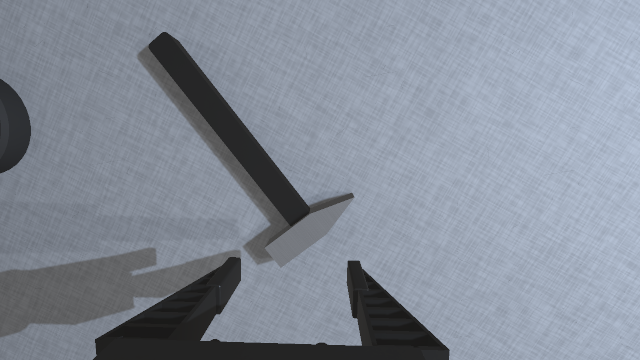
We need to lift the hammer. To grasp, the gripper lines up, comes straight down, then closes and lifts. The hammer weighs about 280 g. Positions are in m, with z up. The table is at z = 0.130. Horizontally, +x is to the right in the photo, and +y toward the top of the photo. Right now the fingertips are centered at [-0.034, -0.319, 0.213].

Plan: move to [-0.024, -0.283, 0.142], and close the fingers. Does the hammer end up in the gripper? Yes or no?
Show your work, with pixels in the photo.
Open fingertips: [275, 191] and [351, 193]
Their height above the table: 0.012 m
Way in: a finger hits the hammer at [354, 197].
Answer: No

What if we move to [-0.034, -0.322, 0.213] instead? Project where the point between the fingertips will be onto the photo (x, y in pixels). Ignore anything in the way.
[294, 276]

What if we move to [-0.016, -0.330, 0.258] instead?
[322, 338]

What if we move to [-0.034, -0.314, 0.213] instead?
[293, 263]
